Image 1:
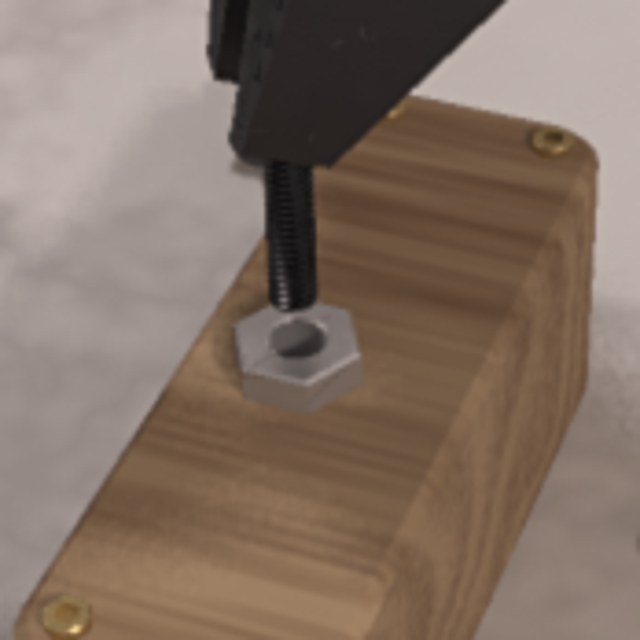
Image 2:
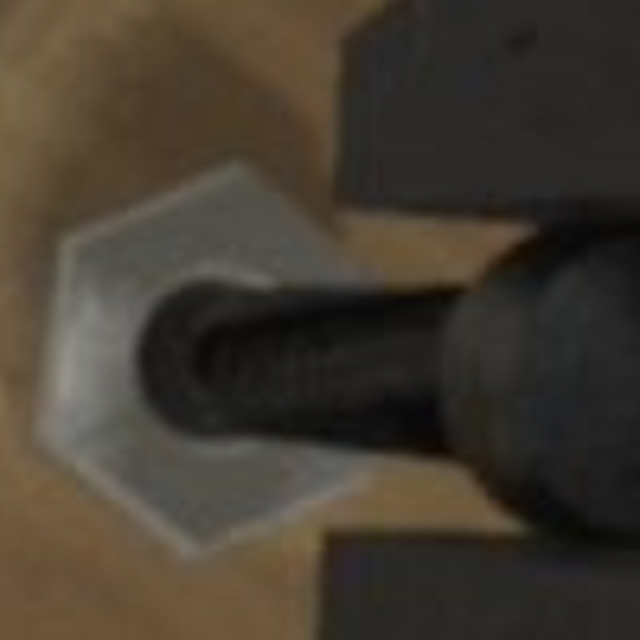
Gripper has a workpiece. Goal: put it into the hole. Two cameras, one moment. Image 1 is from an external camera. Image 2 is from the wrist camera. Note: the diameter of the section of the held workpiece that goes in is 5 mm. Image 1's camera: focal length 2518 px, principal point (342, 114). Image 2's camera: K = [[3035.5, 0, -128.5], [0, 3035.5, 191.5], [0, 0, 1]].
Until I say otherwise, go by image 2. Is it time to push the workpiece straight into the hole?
Yes. It's lined up and straight, so slide it straight in.
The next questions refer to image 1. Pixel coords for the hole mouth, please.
(297, 337)
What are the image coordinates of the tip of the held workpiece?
(293, 298)
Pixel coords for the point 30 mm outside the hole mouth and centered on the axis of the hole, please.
(286, 95)
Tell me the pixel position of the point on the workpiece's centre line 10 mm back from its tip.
(290, 219)
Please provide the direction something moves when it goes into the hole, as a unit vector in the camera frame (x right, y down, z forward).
[0.02, 0.80, 0.60]
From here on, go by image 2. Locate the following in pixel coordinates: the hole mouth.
(220, 360)
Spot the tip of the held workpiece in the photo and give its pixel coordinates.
(258, 362)
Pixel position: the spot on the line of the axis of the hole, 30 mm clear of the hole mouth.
(562, 375)
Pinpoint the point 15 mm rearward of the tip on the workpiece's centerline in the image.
(418, 371)
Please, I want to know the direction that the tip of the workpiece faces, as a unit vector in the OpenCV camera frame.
[-0.17, 0.04, 0.98]
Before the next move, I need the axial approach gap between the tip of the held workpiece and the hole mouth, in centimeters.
0.52
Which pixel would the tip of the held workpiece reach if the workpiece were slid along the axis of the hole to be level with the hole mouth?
(214, 360)
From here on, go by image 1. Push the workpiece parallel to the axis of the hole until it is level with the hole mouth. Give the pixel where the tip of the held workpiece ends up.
(294, 337)
